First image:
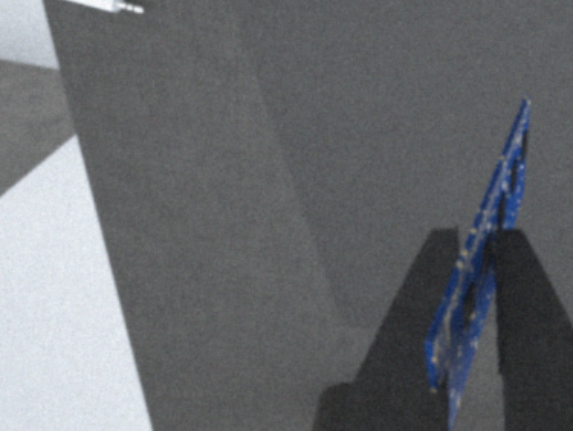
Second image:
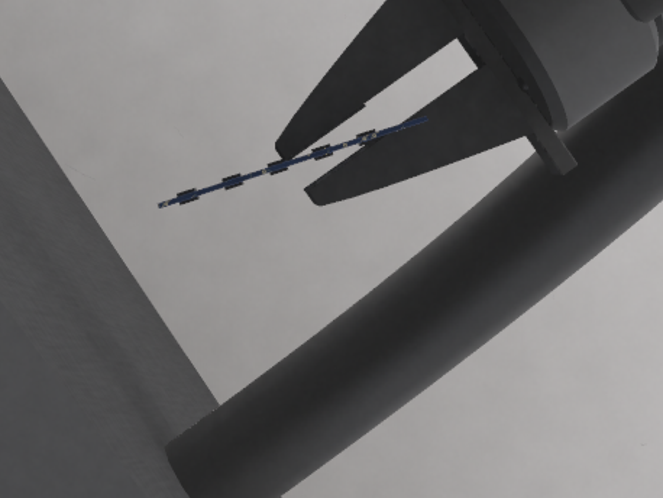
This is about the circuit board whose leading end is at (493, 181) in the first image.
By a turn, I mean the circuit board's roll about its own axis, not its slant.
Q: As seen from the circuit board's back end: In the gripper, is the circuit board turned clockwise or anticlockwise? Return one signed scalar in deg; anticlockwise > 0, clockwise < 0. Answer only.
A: 17
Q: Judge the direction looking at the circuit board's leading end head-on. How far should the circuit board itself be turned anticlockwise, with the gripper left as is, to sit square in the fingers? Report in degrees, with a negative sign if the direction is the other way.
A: 17
